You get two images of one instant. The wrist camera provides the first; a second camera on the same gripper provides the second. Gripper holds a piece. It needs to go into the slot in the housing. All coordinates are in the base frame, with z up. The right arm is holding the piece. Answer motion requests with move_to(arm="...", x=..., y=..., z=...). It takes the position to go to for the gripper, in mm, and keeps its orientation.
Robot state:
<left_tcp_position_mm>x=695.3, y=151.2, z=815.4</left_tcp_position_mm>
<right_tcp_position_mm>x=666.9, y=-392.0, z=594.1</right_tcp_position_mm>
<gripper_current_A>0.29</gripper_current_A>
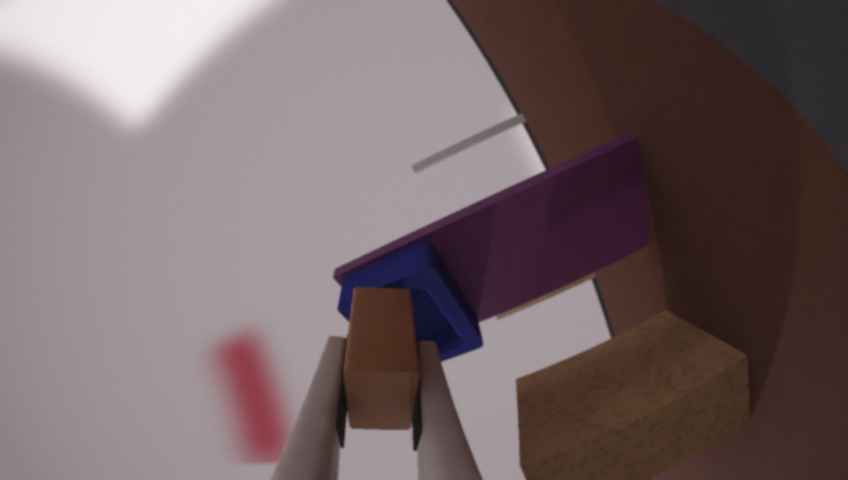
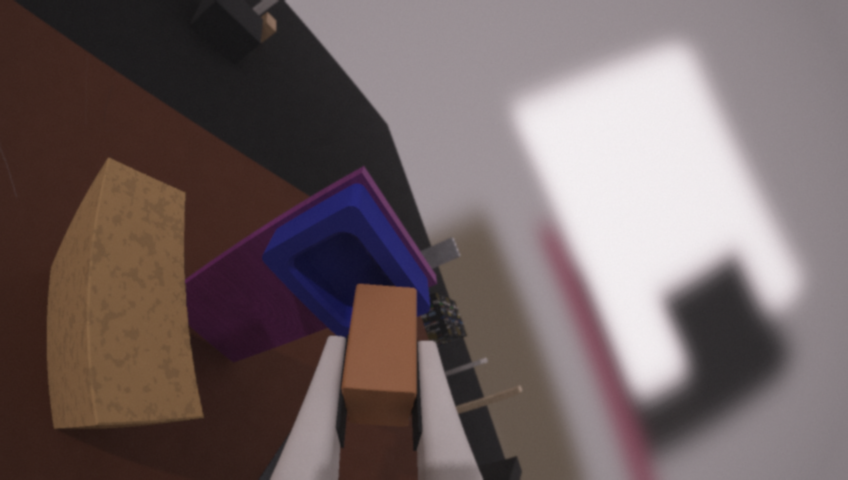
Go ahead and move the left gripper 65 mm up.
move_to(arm="left", x=695.3, y=151.2, z=880.4)
